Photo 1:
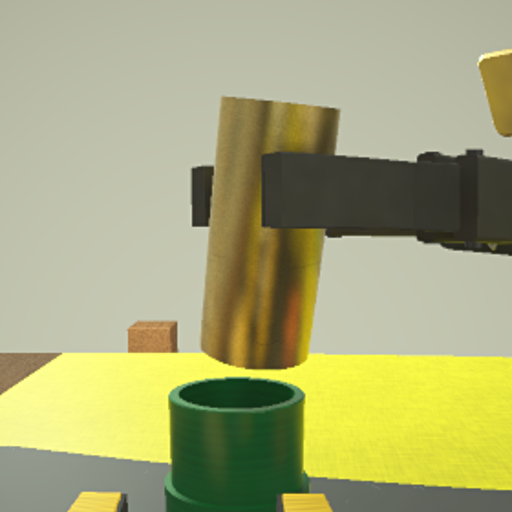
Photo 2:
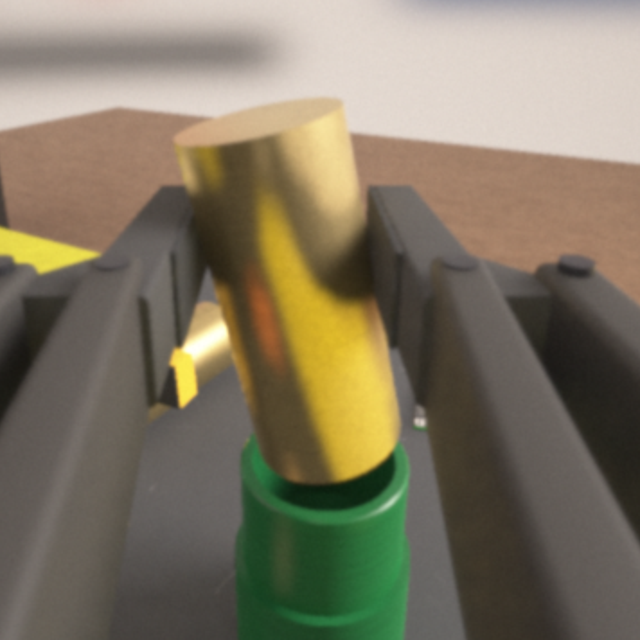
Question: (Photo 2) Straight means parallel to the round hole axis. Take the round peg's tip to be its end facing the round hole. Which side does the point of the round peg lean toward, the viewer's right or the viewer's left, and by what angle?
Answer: The viewer's right, 12°
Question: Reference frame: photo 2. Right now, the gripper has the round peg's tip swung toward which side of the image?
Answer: Right
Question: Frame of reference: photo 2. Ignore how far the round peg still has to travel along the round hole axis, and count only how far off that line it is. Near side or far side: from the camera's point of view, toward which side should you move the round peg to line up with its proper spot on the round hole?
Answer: Far side
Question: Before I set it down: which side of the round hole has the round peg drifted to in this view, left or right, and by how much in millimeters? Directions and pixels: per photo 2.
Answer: Right, 0.8 millimeters
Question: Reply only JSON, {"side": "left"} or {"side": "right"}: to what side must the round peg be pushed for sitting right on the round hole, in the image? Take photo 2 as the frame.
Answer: {"side": "left"}
